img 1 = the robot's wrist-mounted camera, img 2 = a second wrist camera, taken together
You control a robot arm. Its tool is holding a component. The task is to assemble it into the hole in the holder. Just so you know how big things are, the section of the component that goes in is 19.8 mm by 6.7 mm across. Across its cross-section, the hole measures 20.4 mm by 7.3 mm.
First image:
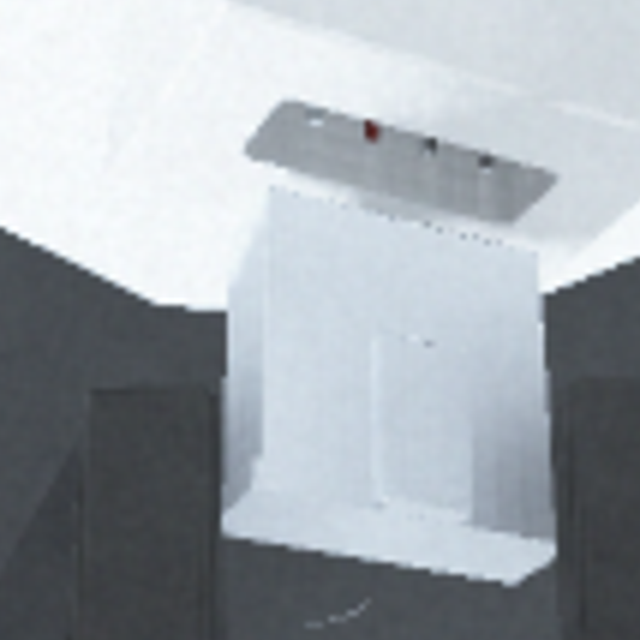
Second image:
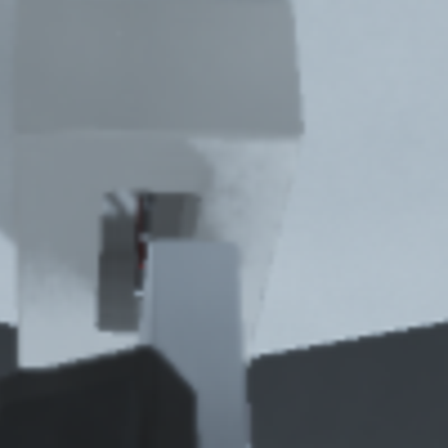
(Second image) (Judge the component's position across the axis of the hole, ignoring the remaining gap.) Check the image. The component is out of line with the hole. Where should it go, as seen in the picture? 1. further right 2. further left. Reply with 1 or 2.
2
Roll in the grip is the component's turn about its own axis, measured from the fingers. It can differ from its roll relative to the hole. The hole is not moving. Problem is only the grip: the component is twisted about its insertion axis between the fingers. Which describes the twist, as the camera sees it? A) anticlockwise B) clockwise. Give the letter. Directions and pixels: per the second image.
B
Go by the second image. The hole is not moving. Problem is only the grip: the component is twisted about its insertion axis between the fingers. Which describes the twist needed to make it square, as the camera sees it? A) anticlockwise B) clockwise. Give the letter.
A
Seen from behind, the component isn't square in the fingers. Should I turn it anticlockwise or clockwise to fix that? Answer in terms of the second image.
anticlockwise
